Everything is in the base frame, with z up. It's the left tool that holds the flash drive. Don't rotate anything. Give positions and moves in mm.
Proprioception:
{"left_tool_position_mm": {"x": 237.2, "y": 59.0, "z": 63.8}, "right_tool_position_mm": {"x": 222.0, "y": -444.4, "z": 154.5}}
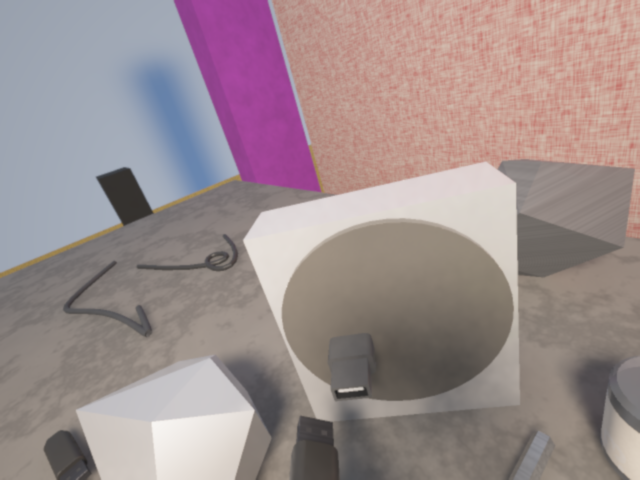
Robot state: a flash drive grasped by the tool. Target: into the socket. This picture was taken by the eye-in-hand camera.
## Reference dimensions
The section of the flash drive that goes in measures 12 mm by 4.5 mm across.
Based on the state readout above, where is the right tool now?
{"x": 222.0, "y": -444.4, "z": 154.5}
